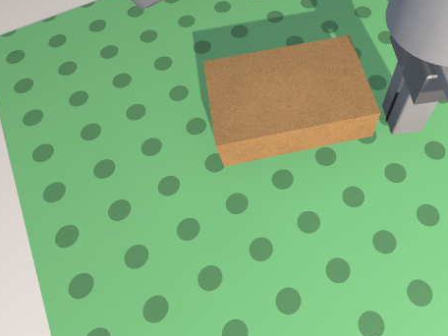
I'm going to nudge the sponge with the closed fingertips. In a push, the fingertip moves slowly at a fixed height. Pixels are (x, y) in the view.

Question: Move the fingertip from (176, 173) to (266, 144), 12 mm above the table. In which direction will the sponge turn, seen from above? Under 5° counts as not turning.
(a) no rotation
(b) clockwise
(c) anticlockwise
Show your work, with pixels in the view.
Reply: In the view, it goes mostly right.
The center of mass is at (288, 99).
The push's line passes below the center of mass.
Pushing right, below the center of mass, turns it counterclockwise.
Answer: c
